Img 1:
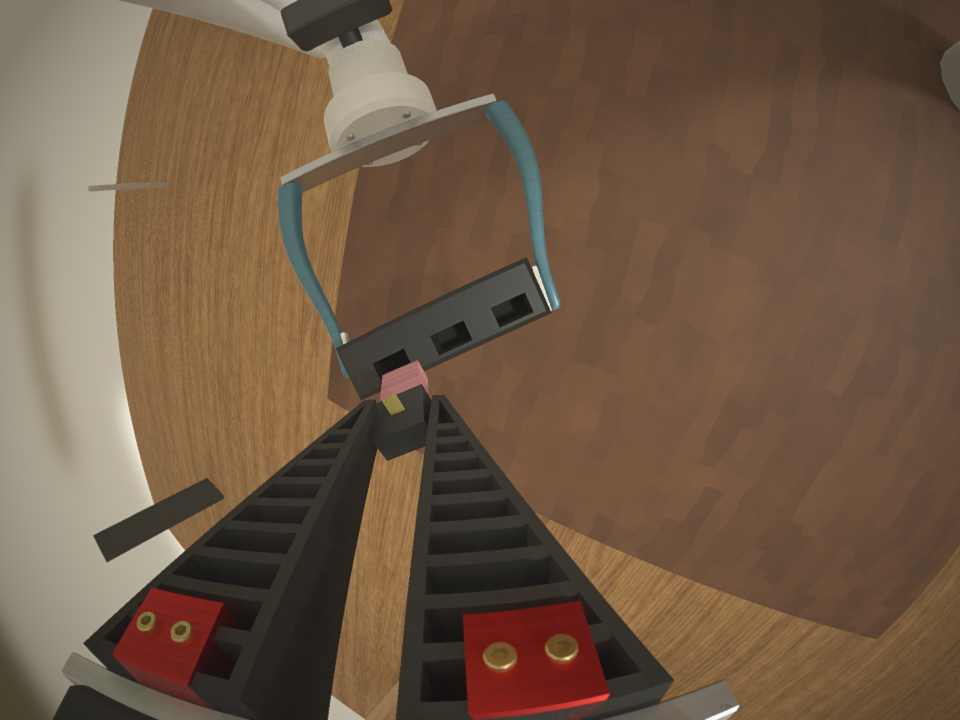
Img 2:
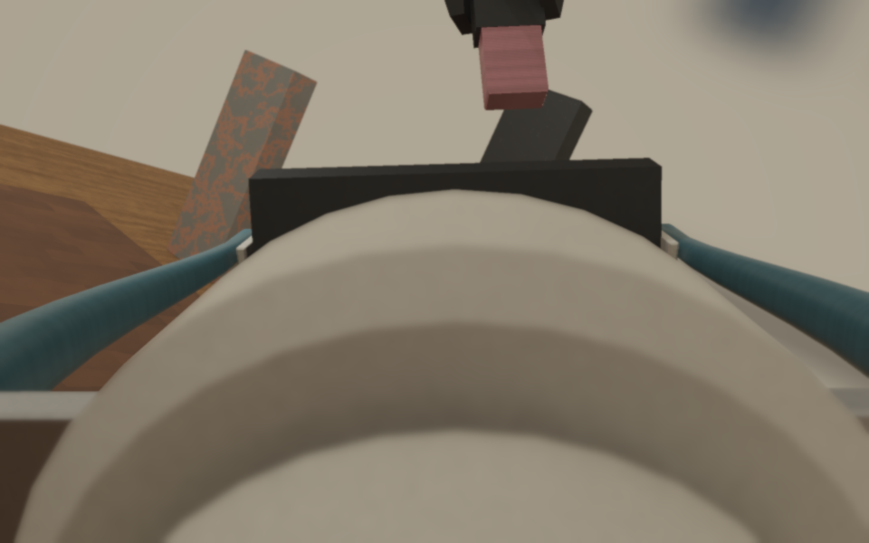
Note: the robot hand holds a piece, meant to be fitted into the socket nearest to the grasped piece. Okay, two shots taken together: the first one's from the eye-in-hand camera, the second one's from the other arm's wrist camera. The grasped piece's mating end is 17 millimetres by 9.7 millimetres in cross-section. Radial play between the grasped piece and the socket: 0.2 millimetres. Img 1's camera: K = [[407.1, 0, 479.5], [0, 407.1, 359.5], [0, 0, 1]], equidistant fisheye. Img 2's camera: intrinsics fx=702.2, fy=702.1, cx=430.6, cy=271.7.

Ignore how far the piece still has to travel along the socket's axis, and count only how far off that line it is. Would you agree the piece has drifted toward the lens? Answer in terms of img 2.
No

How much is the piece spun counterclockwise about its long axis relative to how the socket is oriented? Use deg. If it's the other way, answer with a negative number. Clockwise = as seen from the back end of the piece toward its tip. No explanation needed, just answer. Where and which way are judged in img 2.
-2

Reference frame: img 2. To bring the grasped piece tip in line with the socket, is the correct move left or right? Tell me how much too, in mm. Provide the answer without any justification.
9 mm right

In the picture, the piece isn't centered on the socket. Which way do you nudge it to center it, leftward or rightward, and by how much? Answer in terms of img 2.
Rightward, 9 mm

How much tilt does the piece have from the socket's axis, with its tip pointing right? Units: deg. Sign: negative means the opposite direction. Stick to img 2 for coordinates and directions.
5

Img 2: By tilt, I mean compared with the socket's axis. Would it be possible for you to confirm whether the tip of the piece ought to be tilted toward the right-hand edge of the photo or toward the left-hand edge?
It ought to be tilted toward the left-hand edge.

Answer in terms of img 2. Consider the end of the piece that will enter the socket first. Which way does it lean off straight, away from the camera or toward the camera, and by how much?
Toward the camera, 22°

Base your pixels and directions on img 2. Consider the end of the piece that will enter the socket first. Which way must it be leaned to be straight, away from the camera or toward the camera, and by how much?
Away from the camera, 22°

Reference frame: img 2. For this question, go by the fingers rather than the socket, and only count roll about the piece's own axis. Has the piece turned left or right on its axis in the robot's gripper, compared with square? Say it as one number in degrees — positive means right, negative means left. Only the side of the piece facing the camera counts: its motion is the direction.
19
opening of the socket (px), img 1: (392, 365)
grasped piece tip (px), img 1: (405, 375)
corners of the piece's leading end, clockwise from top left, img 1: (383, 374), (417, 360), (426, 376), (393, 390)
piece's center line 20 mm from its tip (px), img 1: (404, 401)
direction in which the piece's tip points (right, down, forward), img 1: [-0.15, -0.48, 0.86]
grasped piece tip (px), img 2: (516, 101)
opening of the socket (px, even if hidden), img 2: (550, 162)
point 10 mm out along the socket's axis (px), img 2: (549, 126)
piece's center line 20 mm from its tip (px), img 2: (509, 39)
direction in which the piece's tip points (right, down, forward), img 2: [0.06, 0.96, -0.27]
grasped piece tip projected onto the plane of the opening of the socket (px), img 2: (517, 164)
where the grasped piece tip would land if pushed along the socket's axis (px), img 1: (412, 368)

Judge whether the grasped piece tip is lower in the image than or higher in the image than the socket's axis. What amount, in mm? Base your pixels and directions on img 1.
2 mm lower
